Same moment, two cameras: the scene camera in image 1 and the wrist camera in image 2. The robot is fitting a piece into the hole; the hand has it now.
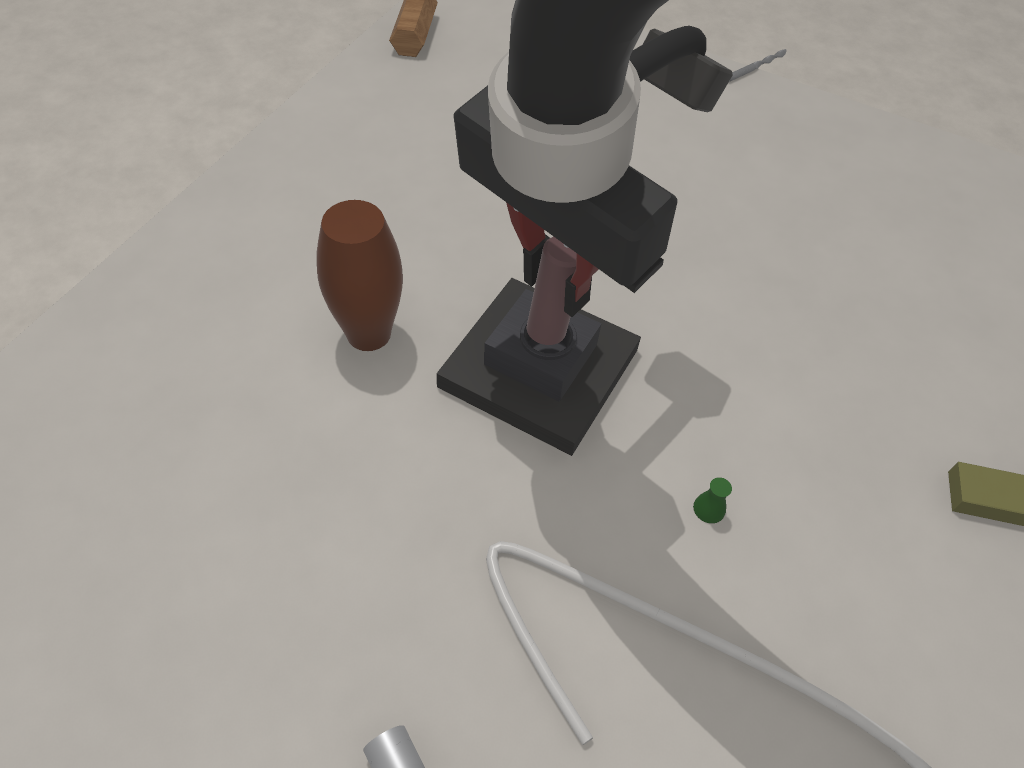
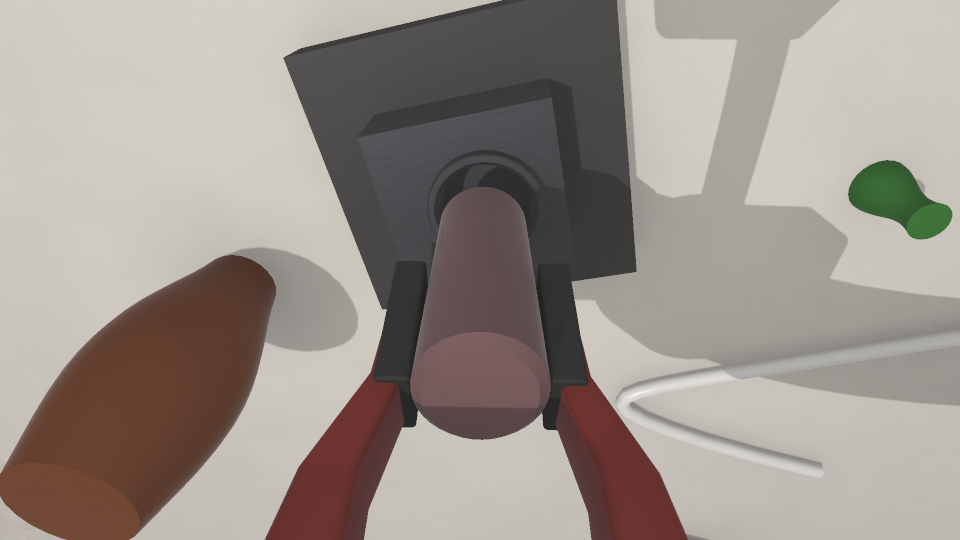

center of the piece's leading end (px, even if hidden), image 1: [545, 331]
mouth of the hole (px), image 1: [548, 334]
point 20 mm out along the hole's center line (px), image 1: [551, 313]
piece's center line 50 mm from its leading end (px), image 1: [559, 276]
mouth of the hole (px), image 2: [486, 211]
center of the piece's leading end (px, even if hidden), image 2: [483, 224]
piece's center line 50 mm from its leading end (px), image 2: [481, 322]
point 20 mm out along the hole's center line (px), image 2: [482, 245]
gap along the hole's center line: 4.0 mm
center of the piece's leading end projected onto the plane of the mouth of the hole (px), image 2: [483, 218]
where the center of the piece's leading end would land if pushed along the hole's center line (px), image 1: [545, 335]
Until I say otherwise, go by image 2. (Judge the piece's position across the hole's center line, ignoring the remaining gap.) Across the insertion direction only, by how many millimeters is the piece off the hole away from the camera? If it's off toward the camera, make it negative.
+2.2 mm
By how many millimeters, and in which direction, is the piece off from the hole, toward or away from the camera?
2.2 mm away from the camera
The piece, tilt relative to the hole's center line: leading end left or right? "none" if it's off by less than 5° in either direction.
none
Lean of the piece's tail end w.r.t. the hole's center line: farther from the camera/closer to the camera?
closer
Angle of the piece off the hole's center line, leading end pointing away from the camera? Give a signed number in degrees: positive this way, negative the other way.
+3.5
